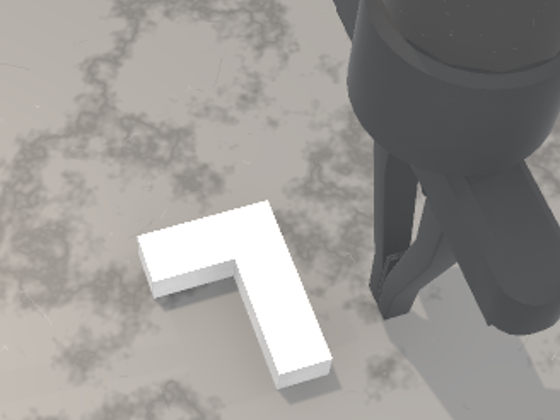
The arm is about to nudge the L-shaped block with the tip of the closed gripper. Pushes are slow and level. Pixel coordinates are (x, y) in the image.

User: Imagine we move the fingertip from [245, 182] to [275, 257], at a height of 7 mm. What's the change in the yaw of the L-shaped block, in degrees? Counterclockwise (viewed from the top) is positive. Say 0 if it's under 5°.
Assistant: -24
